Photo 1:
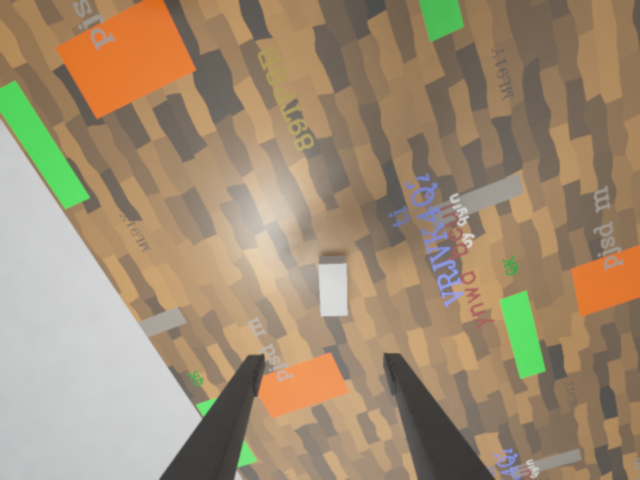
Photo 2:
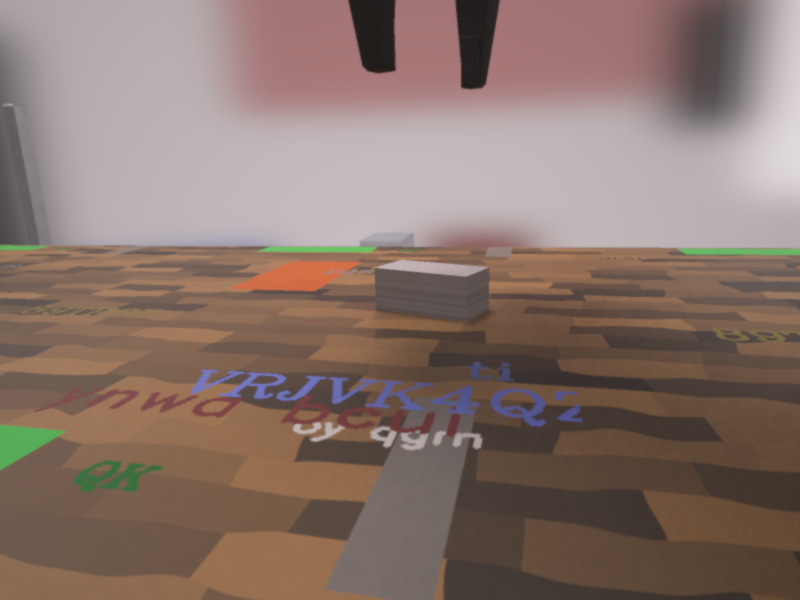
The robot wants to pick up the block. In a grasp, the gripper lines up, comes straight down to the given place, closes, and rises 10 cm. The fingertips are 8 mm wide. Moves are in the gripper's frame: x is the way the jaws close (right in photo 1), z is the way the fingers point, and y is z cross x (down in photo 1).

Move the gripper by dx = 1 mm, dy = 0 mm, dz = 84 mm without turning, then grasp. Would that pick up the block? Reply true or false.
true

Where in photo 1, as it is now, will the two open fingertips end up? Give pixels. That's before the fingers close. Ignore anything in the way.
(285, 287) and (362, 286)

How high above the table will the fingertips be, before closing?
6 mm

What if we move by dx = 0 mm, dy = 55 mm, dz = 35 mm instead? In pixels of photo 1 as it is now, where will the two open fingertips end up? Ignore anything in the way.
(280, 393) and (368, 392)

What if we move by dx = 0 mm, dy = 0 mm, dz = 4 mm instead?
(266, 354) and (381, 353)
